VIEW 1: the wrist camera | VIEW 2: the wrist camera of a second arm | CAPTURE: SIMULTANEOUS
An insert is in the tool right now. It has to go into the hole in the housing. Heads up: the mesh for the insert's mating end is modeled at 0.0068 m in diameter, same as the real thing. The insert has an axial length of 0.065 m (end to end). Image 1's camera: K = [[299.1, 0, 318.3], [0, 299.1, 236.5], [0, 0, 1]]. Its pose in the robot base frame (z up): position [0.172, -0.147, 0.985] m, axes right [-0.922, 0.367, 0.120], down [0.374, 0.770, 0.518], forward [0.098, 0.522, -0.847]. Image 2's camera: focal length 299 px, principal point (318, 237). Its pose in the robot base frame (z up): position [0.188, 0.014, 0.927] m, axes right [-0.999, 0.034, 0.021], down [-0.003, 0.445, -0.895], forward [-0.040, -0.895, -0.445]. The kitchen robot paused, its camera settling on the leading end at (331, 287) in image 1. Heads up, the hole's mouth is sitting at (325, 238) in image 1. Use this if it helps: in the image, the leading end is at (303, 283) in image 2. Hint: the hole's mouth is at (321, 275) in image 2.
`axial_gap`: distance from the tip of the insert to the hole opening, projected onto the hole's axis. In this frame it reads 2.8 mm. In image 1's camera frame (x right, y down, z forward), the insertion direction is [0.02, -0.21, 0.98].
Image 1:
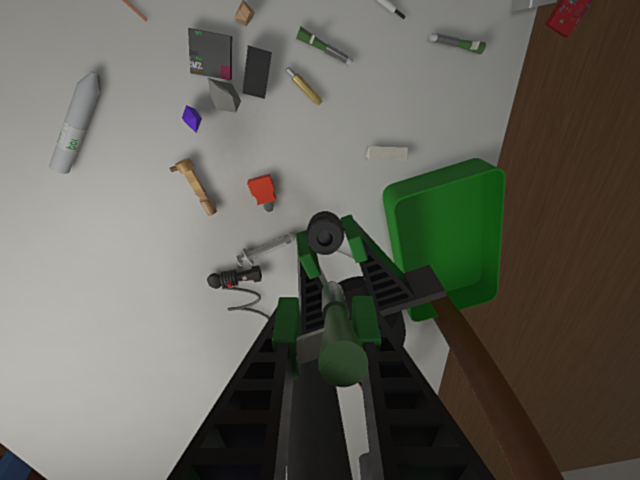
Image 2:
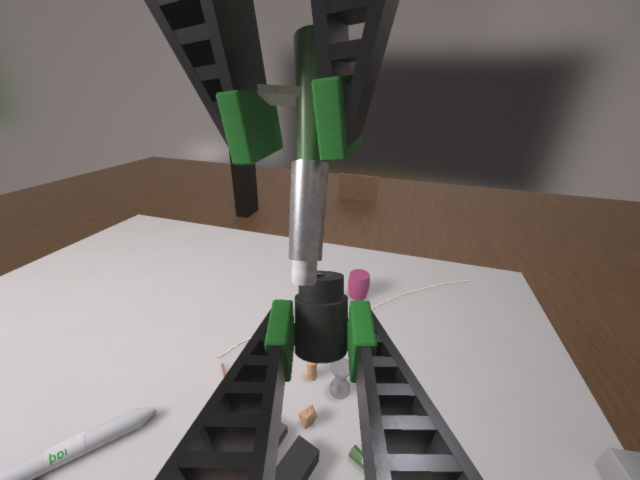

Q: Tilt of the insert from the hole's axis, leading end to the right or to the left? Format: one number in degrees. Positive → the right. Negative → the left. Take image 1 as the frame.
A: -1
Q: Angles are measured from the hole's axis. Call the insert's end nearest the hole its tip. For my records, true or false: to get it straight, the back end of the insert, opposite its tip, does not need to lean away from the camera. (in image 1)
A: False
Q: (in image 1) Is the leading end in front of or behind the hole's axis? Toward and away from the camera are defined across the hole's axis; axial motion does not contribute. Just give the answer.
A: Behind
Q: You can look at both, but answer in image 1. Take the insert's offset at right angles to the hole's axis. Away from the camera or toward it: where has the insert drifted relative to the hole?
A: Away from it
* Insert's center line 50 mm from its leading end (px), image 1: (339, 336)
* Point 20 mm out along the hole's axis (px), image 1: (325, 249)
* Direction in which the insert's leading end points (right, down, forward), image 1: [0.00, -0.13, 0.99]
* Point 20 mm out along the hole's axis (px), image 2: (321, 217)
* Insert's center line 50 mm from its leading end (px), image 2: (313, 98)
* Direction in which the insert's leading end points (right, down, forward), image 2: [-0.05, 1.00, 0.03]
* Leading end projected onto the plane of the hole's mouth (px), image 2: (303, 293)
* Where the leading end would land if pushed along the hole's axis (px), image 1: (331, 285)
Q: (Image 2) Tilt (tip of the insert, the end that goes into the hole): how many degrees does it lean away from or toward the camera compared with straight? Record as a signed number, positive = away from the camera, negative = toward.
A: -4°
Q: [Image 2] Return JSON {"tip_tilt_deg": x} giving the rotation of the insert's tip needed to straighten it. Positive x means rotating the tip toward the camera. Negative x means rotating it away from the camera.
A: {"tip_tilt_deg": -4}
